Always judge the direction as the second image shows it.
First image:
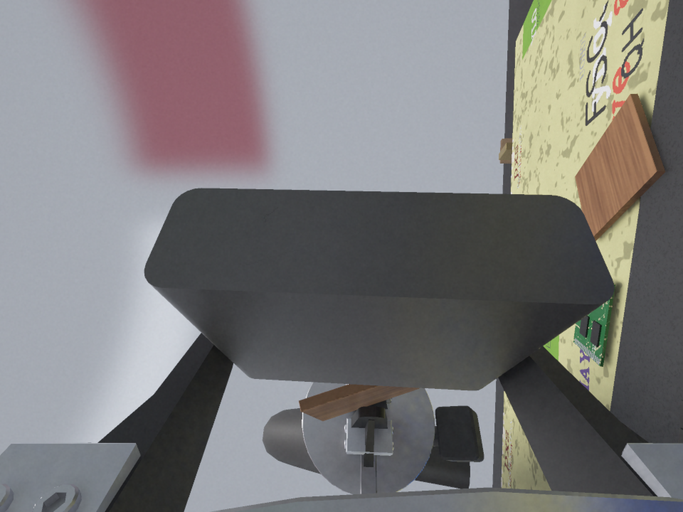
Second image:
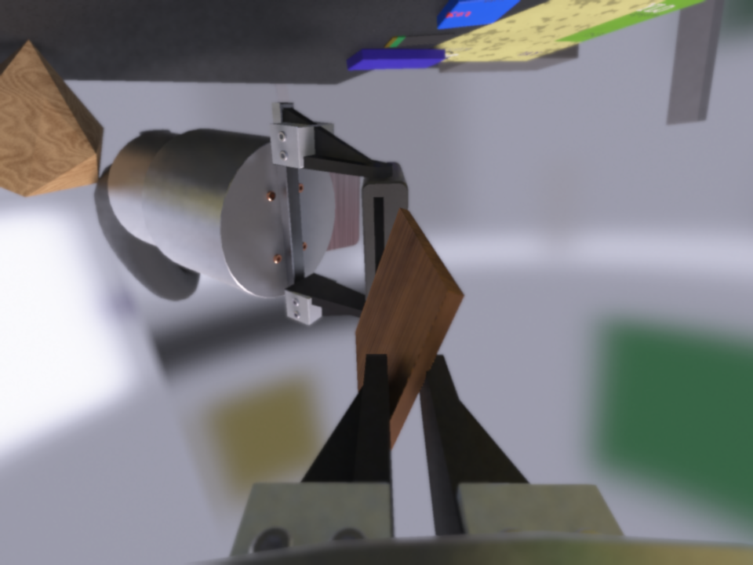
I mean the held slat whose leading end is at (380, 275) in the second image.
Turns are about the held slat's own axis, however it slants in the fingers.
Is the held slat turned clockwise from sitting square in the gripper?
yes
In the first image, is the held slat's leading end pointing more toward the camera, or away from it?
toward
